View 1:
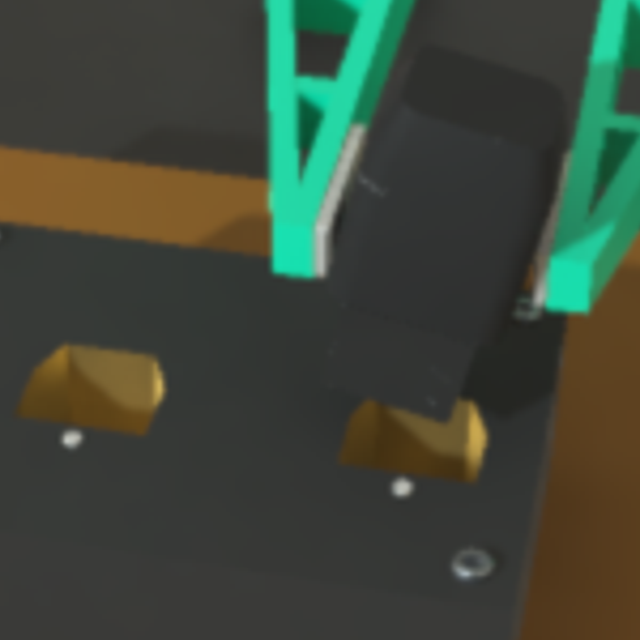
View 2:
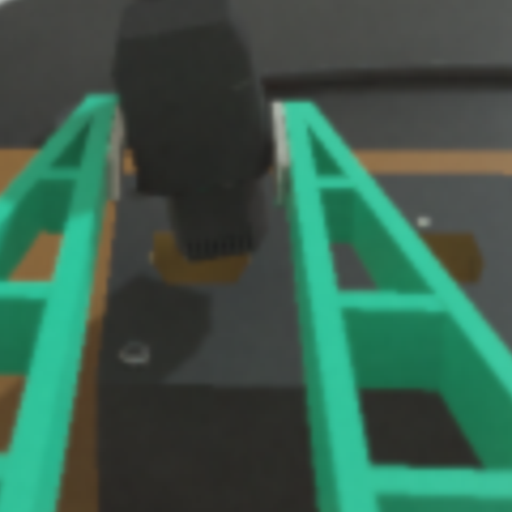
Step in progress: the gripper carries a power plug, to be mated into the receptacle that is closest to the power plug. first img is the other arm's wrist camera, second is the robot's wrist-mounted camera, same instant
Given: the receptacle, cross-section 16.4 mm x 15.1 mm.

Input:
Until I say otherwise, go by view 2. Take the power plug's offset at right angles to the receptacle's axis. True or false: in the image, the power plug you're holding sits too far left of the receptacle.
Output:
False

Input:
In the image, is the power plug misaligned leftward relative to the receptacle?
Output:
No

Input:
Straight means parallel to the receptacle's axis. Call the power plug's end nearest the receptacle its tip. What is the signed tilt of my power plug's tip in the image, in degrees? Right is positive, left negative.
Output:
12°

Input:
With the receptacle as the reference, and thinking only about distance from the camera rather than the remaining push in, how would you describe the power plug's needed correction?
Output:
Further from the camera

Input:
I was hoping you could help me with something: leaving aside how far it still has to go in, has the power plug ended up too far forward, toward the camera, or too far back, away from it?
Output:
forward
